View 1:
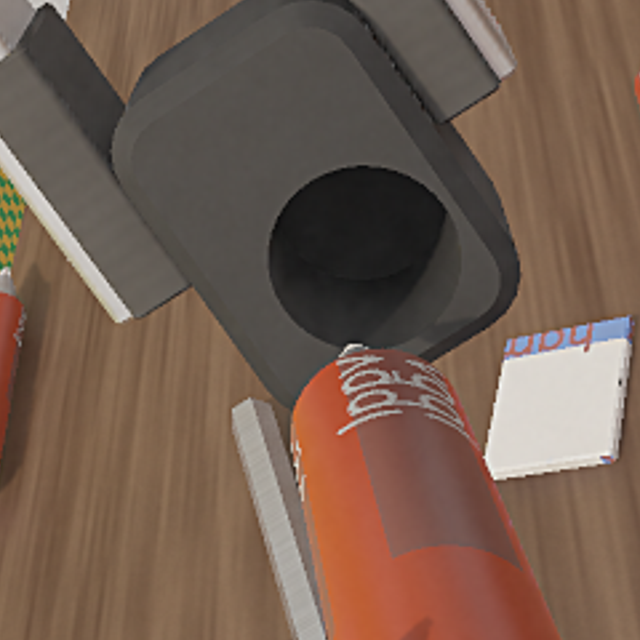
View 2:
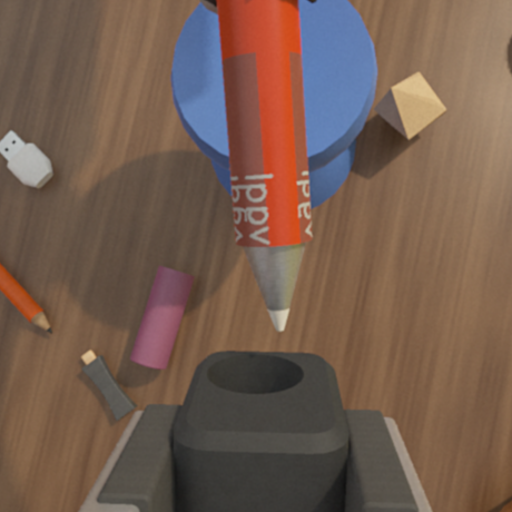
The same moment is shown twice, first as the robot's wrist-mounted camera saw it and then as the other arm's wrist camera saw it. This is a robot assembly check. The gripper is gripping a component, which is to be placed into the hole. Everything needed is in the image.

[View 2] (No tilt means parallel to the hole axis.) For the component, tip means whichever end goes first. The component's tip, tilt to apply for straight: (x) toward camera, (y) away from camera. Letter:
y
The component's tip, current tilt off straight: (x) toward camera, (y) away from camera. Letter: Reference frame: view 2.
x
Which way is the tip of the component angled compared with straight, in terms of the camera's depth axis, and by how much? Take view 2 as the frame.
Toward the camera, 4°
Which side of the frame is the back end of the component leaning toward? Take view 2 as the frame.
Left
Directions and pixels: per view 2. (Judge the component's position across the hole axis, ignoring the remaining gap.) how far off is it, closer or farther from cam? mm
farther, 5.3 mm
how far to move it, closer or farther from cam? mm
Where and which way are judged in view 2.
closer, 5.3 mm
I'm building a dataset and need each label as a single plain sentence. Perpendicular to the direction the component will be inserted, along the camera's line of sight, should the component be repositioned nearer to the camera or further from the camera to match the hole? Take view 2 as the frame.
It should be repositioned nearer to the camera.
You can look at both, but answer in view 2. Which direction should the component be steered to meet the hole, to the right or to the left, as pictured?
It should be steered to the left.
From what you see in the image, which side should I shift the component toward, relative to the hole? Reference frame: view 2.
The left
